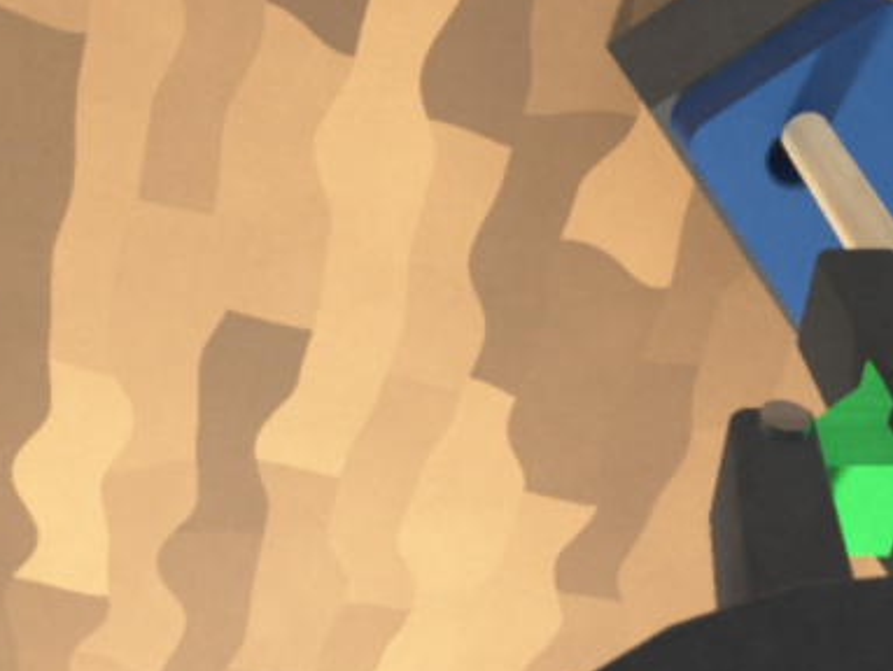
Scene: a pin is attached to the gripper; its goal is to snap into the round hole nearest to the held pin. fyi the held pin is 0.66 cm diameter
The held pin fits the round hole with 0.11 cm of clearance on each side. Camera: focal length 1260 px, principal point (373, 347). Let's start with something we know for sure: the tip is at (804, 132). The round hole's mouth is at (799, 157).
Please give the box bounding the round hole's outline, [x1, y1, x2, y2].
[769, 128, 828, 185]
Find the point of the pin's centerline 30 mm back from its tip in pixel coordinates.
(871, 236)
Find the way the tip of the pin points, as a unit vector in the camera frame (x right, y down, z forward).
[0.00, -0.58, 0.82]
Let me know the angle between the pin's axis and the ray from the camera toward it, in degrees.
31°
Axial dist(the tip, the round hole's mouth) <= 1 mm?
Yes
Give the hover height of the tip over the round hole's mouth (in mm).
1 mm
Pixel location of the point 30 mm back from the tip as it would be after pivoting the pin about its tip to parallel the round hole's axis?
(876, 201)
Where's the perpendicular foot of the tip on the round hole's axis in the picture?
(800, 158)
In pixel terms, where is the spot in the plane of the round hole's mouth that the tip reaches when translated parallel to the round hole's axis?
(803, 131)
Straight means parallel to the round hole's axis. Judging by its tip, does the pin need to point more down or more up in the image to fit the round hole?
down
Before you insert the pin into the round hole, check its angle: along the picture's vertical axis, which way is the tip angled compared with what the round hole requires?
Up
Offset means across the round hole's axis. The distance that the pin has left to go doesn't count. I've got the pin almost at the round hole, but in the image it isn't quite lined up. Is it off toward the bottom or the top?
top
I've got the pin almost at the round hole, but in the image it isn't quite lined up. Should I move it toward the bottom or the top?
bottom
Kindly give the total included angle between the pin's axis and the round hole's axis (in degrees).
9°
